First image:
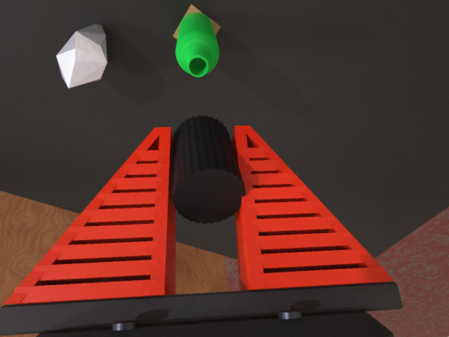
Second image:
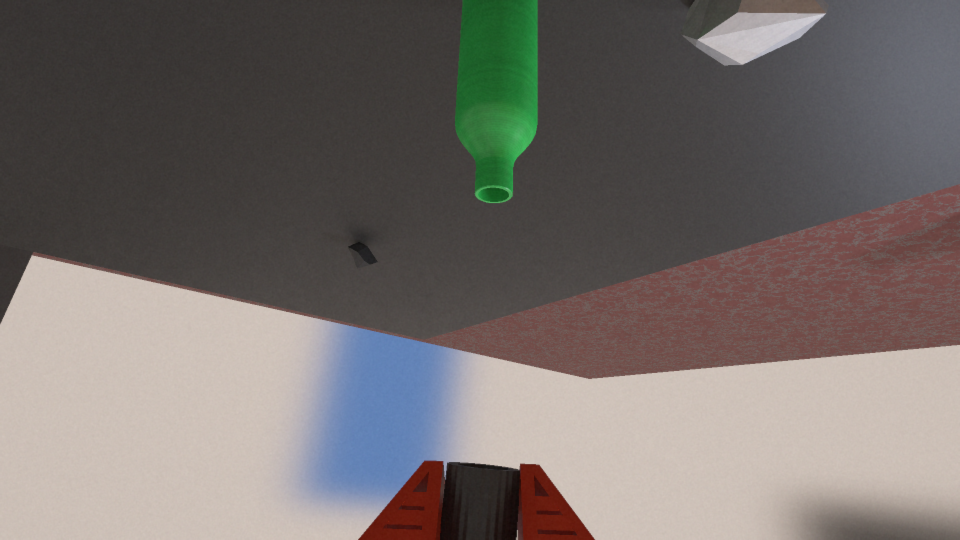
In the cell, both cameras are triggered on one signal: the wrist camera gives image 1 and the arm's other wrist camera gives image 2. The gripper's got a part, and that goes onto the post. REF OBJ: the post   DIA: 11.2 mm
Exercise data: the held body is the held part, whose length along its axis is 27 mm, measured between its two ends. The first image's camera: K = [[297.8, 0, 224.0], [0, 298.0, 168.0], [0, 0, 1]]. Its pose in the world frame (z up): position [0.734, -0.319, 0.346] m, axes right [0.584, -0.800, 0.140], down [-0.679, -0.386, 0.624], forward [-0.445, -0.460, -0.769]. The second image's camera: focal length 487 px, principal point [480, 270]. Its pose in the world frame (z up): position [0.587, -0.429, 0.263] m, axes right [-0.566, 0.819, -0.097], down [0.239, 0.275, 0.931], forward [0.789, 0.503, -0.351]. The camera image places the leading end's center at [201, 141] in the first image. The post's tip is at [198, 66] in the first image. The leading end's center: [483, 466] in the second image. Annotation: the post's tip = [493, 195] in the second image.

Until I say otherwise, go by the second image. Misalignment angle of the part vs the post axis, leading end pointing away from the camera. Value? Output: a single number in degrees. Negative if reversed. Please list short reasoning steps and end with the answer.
Leading end at [483, 466]
10 mm back along its center line: [480, 511]
If it were straight, that would be at [482, 511]
The difference has a component of 0.0 px further from the camera
At about 0.64 px/mm, that's 0.0 / 0.64 = 0.0 mm
Its rear end leans asin(0.0 / 10) = 0° that way
So: 0

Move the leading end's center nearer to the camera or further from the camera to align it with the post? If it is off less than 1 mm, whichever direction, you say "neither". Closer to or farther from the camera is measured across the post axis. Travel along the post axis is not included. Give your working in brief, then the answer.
The second image: leading end at [483, 466], post at [493, 195]
The first image: leading end at [201, 141], post at [198, 66]
Let g be the gap along the axis, d the offset away from the second image's camera, and s the offset to the right in the second image
s ≈ -0.2 mm
In the second image it looks 66.2 mm out along the axis: 0.89 g + 0.46 d = 66.2
In the first image it looks 22.7 mm out along the axis: 0.3 g - 0.95 d = 22.7
Solving: g = 74.6 mm, d = -0.3 mm
So: neither

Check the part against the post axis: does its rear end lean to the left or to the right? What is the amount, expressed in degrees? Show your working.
Leading end at [483, 466]
10 mm back along its center line: [480, 511]
If it were straight, that would be at [482, 511]
The difference has a component of 2.3 px to the left
At about 4.16 px/mm, that's 2.3 / 4.16 = 0.6 mm
Its rear end leans asin(0.6 / 10) = 3° that way, so its leading end points to the right
So: Left, 3°

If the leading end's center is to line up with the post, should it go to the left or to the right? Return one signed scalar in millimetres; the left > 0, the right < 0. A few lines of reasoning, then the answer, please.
Leading end at [483, 466], post at [493, 195]
Gap along the axis ≈ 74.4 mm
Pushed straight on, it lands at [493, 195]
Its miss has a component of 0.6 px to the left
Scale that way ≈ 3.39 px/mm
Offset = 0.6 / 3.39 = 0.2 mm
So: -0.2
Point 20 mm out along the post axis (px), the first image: [198, 80]
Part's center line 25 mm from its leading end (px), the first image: [208, 191]
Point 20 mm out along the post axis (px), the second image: [491, 258]
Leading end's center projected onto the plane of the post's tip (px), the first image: [198, 66]

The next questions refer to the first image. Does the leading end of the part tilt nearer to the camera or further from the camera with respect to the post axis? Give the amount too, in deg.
0°
